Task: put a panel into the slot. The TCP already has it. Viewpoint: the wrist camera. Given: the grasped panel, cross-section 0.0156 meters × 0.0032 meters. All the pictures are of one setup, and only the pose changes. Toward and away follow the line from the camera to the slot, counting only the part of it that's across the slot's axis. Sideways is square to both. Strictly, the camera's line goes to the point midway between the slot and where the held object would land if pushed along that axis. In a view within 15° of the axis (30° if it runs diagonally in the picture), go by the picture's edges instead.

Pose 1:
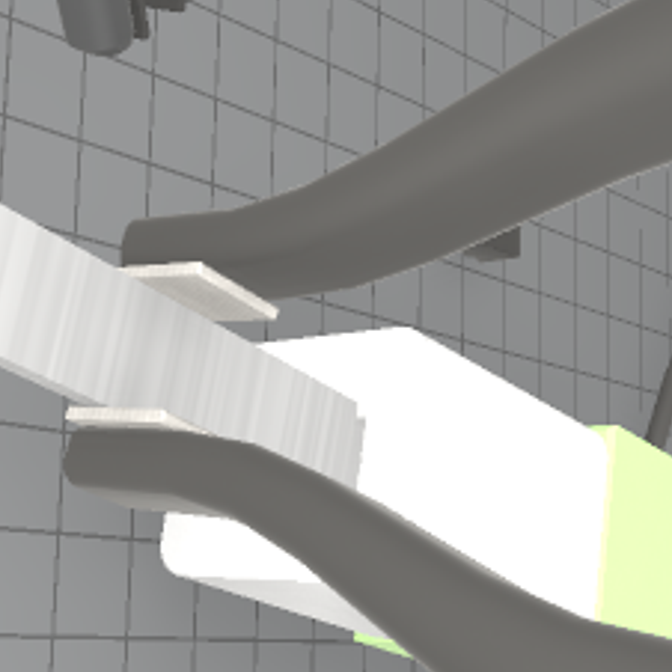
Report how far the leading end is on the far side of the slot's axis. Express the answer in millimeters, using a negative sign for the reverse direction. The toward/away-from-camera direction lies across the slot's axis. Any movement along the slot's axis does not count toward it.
-0.9
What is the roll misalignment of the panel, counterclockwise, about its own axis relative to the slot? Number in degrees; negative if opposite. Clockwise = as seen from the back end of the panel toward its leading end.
-1
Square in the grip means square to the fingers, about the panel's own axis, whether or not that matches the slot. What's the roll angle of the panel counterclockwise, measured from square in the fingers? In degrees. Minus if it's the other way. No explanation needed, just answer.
+3
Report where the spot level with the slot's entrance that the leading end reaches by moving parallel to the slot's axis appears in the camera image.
[354, 464]

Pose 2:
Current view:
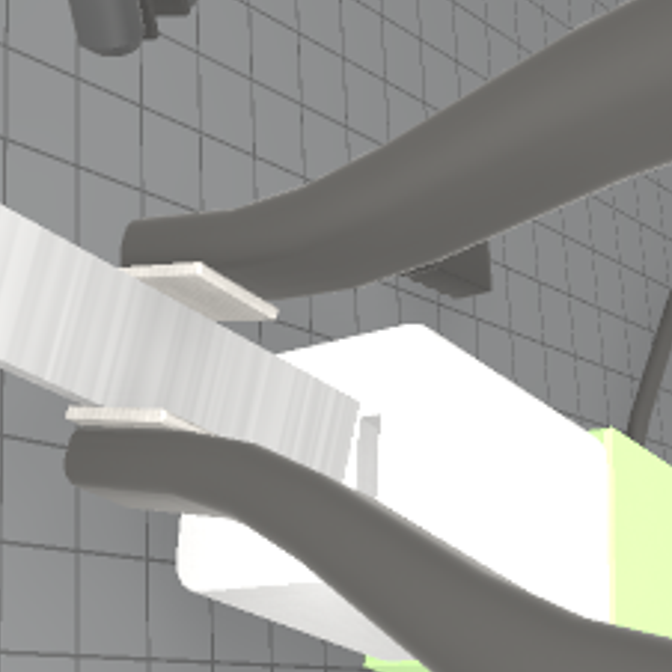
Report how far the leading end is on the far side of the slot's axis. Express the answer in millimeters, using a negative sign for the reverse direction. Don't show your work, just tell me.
+0.1
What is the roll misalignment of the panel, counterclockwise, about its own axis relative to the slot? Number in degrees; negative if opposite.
-11
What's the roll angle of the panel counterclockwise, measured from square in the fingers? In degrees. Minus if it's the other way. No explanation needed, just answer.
0
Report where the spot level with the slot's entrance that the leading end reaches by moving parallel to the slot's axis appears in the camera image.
[363, 468]

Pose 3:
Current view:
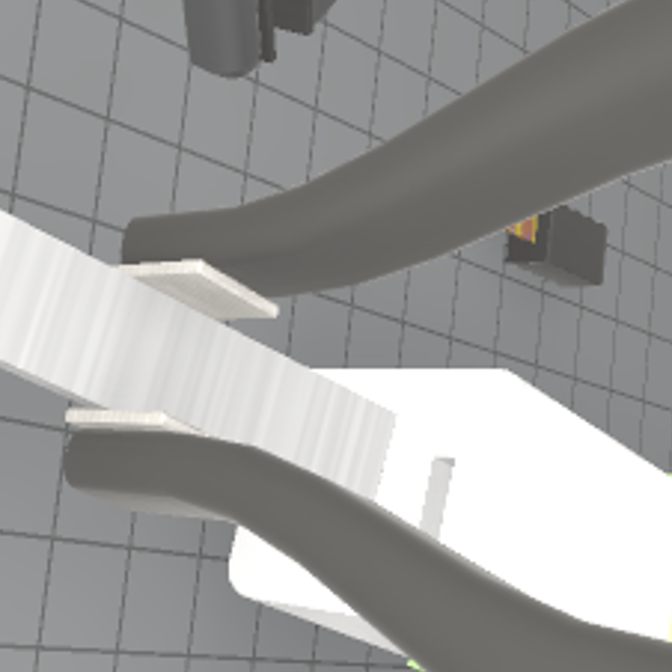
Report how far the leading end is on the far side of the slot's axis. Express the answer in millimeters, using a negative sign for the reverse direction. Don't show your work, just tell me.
+1.9
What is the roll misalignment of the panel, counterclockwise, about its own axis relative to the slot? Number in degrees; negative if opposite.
-1
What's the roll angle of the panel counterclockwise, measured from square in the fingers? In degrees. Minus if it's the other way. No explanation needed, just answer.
0
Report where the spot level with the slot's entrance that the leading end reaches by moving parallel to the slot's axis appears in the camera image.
[424, 495]

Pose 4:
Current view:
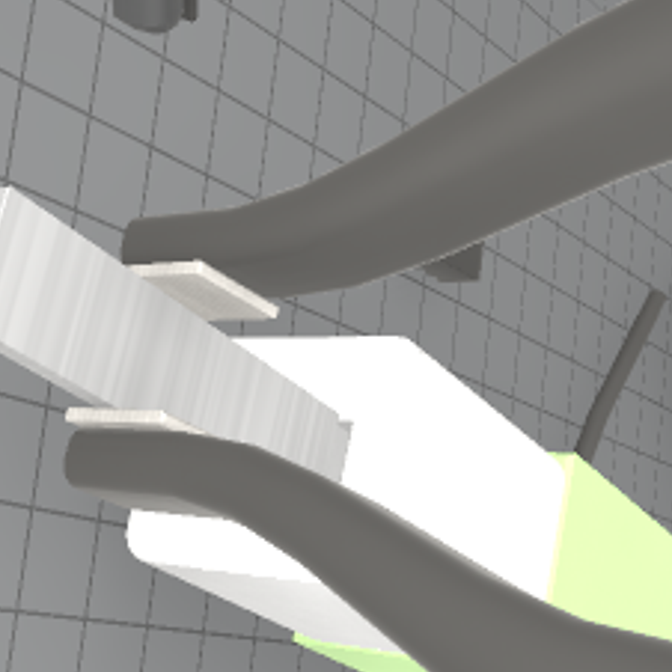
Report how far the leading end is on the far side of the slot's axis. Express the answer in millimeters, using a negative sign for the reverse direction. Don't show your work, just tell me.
+0.1
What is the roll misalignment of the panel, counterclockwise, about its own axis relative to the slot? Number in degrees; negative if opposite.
0
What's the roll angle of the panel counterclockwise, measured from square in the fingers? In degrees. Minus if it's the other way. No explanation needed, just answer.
+2
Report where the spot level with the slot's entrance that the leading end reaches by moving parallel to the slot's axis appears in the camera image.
[328, 472]

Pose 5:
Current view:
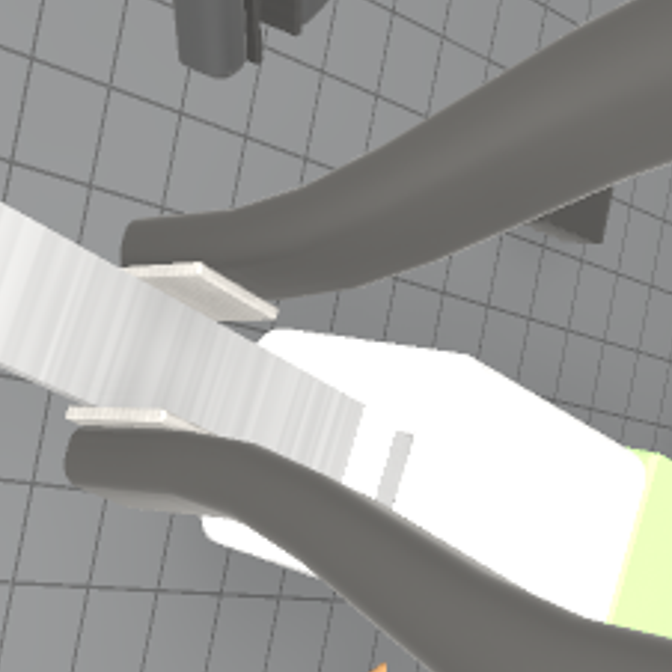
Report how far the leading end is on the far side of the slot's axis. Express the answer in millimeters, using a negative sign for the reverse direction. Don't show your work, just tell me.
-2.6
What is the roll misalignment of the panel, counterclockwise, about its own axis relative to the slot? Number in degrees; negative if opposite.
+2
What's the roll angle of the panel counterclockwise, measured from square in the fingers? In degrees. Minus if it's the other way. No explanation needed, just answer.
-6
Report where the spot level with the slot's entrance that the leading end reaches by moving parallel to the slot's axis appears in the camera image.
[401, 485]

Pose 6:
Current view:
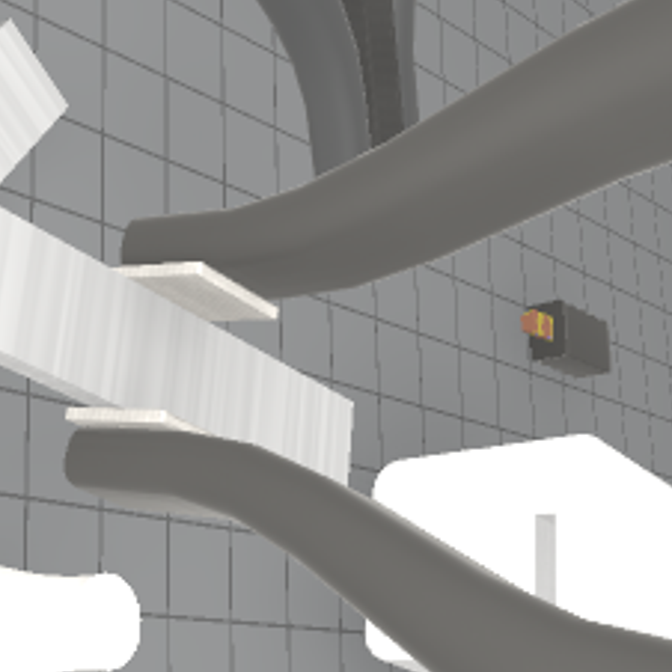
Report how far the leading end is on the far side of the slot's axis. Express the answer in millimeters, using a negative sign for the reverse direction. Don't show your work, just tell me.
+0.1
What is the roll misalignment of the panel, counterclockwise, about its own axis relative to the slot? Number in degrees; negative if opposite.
0
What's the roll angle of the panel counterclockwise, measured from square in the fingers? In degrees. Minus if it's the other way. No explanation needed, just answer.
+10
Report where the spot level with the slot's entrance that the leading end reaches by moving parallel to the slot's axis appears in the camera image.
[541, 560]

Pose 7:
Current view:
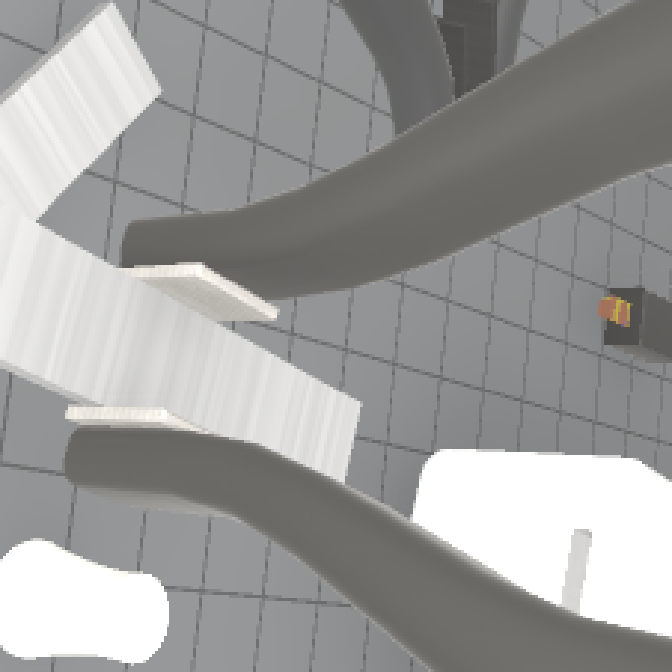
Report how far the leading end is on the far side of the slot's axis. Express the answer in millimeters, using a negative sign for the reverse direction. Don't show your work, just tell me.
0.0
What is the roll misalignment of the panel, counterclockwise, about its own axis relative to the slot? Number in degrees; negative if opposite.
0
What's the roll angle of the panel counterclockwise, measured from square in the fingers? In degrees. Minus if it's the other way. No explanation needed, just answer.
0
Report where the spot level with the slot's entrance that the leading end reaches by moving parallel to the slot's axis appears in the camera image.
[572, 575]

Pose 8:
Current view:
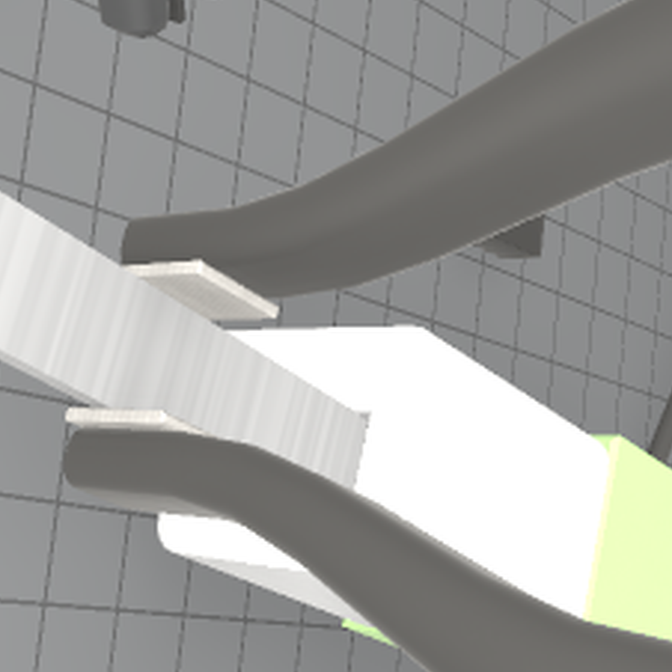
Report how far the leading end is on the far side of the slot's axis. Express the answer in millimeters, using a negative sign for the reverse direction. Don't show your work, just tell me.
-2.3
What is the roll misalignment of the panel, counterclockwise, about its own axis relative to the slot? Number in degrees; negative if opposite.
0
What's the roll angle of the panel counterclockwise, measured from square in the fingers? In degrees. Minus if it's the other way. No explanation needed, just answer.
0
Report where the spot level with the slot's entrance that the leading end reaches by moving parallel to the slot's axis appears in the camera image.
[354, 476]
